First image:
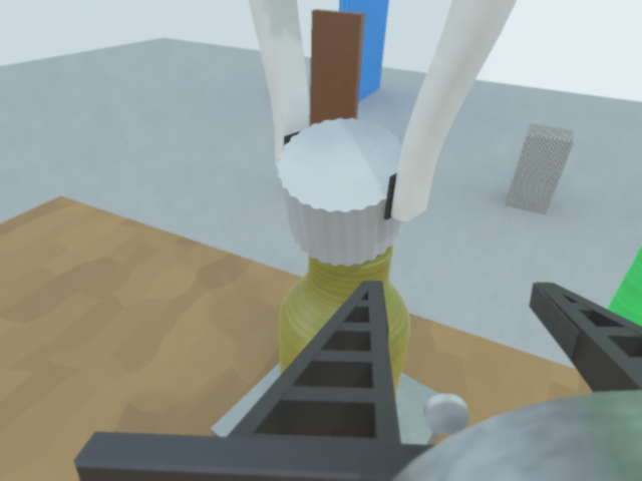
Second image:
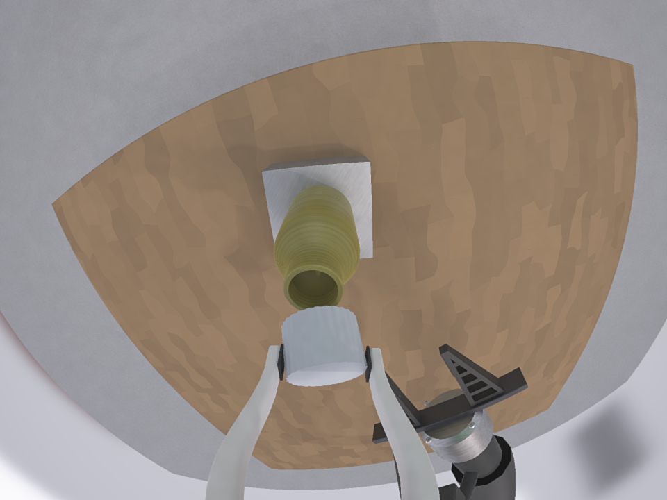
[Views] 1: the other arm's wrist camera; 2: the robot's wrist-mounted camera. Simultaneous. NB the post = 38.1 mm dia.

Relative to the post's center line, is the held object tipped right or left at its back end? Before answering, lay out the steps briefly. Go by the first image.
Leading end at [344, 219]
30 mm back along its center line: [342, 164]
If it were straight, that would be at [350, 147]
The difference has a component of 6.0 px left
At about 2.85 px/mm, that's 6.0 / 2.85 = 2.1 mm
Its back end leans asin(2.1 / 30) = 4° that way, so its leading end points right
Answer: left
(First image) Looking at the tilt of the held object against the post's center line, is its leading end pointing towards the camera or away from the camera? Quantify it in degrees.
away, 22 degrees
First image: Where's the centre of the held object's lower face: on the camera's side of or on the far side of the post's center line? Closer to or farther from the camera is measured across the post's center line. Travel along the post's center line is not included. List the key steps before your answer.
The first image: leading end at [344, 219], post at [351, 241]
The second image: leading end at [319, 325], post at [313, 291]
Let g be the gap along the axis, d the offset away from the first image's camera, and s the offset to the right in the first image
s ≈ -3.4 mm
In the first image it looks 8.6 mm out along the axis: 0.83 g + 0.55 d + 0.01 s = 8.6
In the second image it looks 19.7 mm out along the axis: 0.6 g - 0.6 d - 0.53 s = 19.7
Solving: g = 18.1 mm, d = -11.7 mm
Answer: camera's side
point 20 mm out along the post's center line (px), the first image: [354, 201]
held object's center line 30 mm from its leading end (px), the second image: [326, 372]
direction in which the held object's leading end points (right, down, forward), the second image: [-0.16, -0.73, 0.66]
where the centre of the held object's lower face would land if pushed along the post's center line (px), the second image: [320, 305]
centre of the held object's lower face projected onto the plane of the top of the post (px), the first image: [342, 255]
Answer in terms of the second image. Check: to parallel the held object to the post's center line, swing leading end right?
yes
